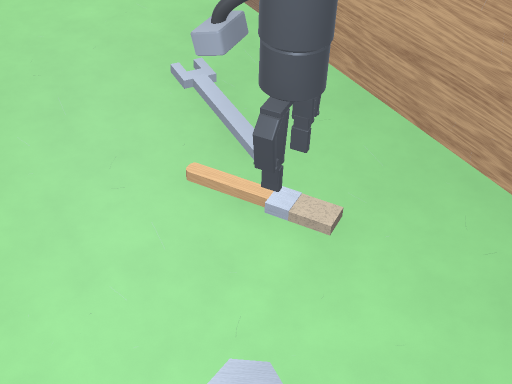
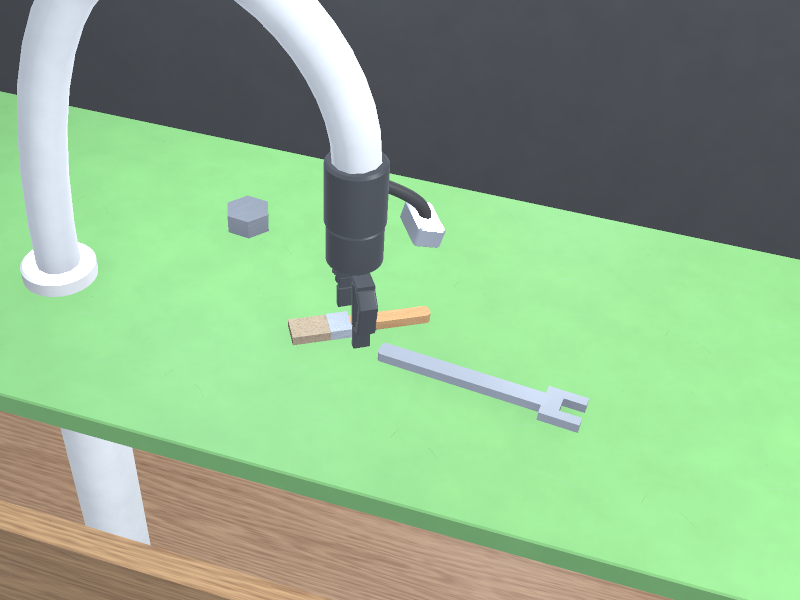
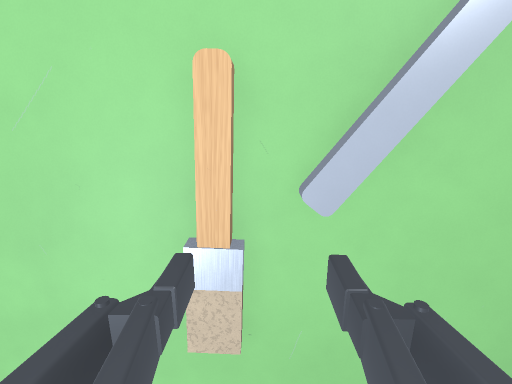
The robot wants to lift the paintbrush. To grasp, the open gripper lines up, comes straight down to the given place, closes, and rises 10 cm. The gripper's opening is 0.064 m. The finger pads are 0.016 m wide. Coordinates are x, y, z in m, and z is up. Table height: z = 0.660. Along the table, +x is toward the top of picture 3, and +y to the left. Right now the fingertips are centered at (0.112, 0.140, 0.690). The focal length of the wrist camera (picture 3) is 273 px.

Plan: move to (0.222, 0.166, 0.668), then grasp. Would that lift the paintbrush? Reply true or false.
false

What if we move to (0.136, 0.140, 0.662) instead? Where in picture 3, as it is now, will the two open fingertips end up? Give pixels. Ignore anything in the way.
(203, 205) and (318, 206)

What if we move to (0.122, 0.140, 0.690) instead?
(193, 253) and (328, 254)
